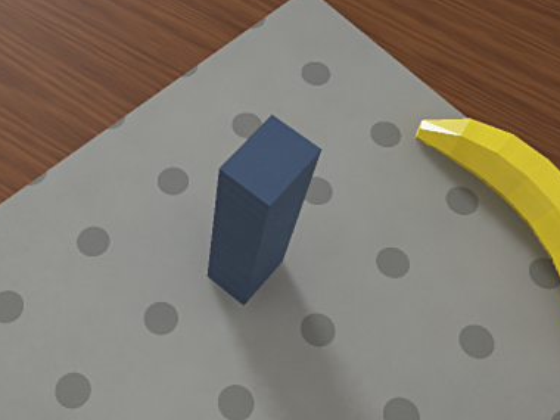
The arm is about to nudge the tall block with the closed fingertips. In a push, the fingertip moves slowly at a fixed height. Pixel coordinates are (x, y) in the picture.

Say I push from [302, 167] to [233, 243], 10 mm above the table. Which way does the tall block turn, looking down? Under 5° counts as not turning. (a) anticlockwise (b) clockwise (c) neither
a
